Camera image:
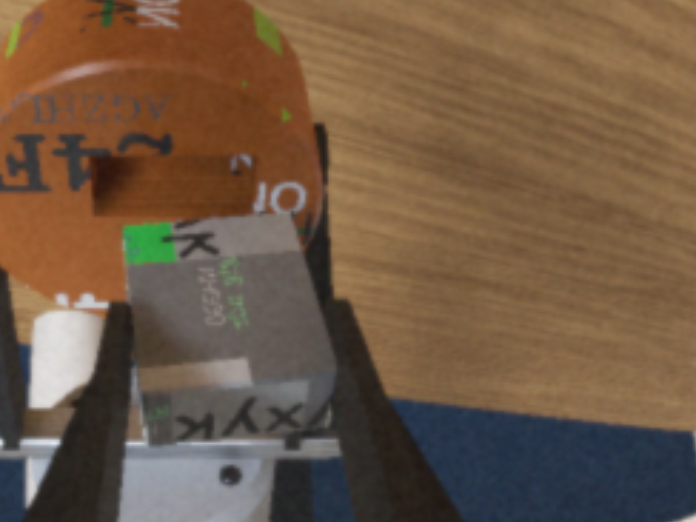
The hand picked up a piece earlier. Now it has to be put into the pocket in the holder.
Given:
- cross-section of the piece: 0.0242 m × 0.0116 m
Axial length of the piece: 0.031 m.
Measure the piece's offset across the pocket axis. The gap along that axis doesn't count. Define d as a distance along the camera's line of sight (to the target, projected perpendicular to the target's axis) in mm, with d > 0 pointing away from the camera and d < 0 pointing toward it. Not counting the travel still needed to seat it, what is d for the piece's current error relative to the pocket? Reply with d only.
2
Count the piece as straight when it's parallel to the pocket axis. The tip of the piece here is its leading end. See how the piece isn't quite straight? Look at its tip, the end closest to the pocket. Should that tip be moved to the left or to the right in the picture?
Right
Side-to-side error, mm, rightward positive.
5 mm
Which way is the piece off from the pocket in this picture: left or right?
right
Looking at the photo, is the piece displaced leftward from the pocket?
No
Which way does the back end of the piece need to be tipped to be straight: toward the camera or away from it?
The back end needs to be tipped away from the camera.
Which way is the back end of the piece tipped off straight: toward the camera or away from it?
The back end is tipped toward the camera.
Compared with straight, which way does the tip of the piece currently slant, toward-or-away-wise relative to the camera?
Away from the camera
